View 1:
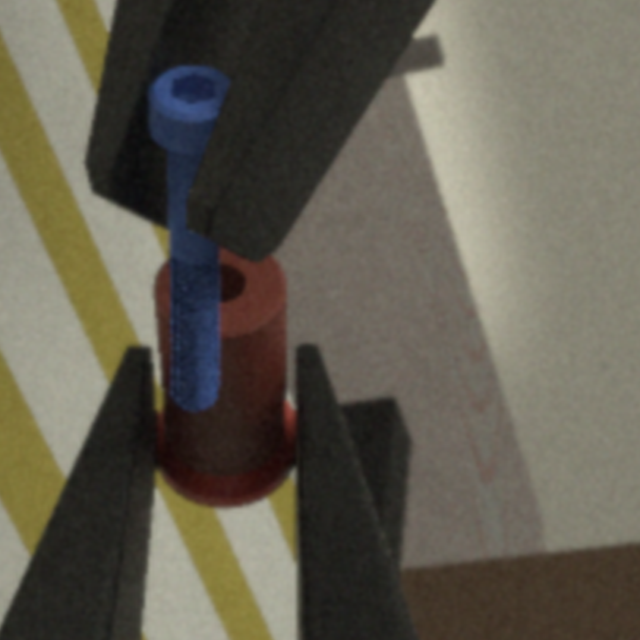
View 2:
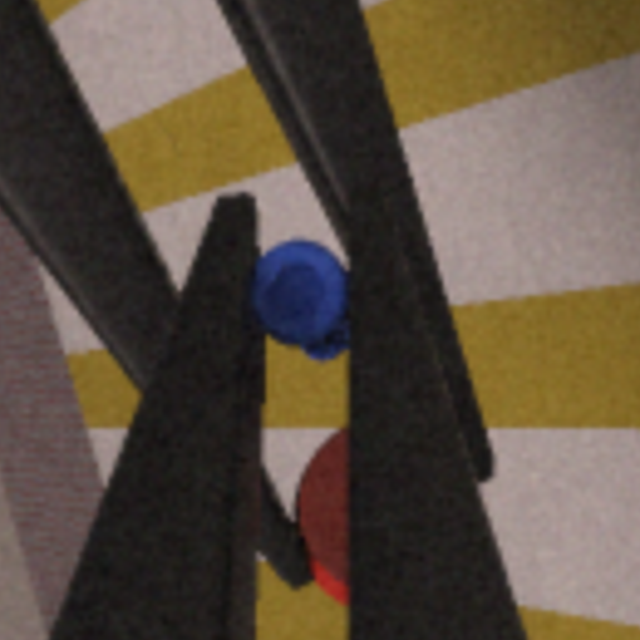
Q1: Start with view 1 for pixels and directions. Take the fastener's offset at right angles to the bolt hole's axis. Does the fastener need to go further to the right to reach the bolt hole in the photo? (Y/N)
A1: Y
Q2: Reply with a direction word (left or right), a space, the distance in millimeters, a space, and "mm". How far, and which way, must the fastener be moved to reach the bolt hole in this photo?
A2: right 2.7 mm
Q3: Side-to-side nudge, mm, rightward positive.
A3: 2.7 mm
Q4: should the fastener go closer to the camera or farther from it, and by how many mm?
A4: farther from the camera, 12.6 mm
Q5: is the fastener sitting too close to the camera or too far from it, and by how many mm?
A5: too close to the camera, 12.6 mm
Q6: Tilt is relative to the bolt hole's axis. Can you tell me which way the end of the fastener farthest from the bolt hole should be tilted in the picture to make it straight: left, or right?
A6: Left
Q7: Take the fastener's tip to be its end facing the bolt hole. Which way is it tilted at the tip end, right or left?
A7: left
